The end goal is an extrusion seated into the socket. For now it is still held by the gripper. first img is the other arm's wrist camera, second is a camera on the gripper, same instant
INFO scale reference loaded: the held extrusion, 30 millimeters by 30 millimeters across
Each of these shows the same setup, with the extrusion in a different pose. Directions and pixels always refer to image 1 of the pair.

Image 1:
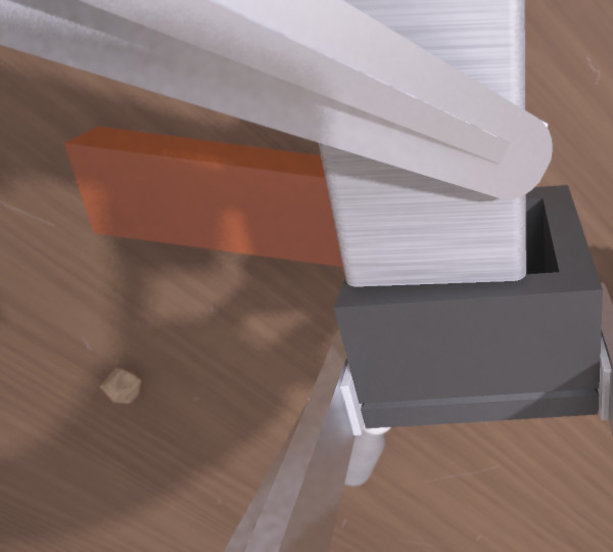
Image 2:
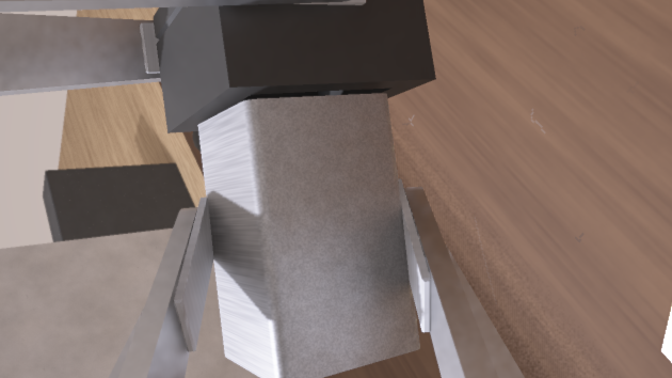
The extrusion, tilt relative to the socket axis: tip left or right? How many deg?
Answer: 2° left
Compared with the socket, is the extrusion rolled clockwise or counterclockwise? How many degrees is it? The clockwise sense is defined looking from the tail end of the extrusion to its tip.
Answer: 0°
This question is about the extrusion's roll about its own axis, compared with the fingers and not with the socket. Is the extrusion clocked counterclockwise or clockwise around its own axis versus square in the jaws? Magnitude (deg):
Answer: 29° clockwise
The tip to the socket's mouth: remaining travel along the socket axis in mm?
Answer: 1 mm

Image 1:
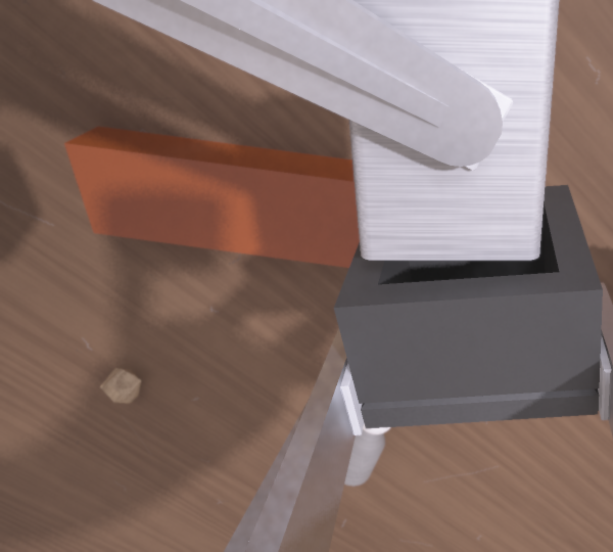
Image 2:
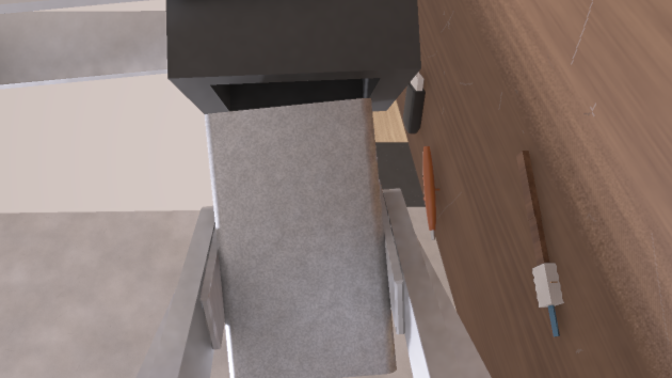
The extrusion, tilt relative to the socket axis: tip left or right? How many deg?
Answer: 6° left
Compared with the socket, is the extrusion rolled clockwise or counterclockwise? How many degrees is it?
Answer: 3° counterclockwise
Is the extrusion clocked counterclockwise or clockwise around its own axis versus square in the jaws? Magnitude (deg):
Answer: 0°
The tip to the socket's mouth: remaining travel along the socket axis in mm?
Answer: 3 mm

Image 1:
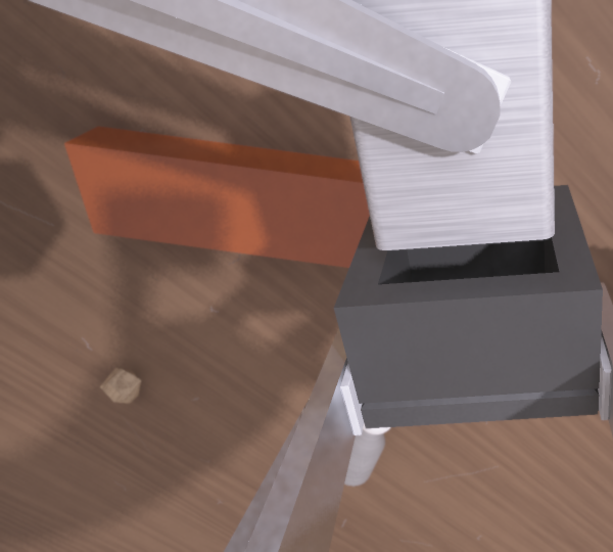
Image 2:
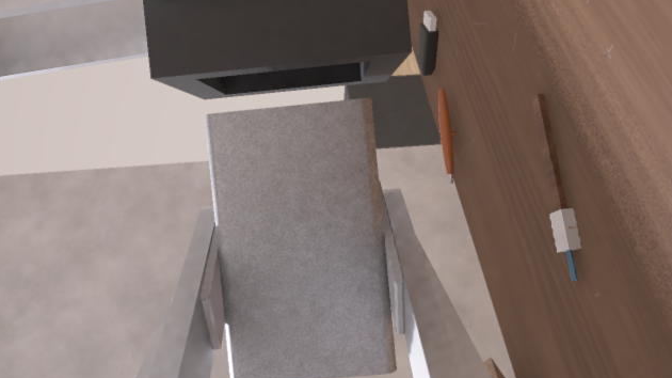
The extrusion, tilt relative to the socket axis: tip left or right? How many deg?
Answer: 0°
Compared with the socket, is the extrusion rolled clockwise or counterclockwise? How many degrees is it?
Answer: 0°
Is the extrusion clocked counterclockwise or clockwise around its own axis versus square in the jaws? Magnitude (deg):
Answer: 0°
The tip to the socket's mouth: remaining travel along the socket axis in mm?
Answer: 6 mm
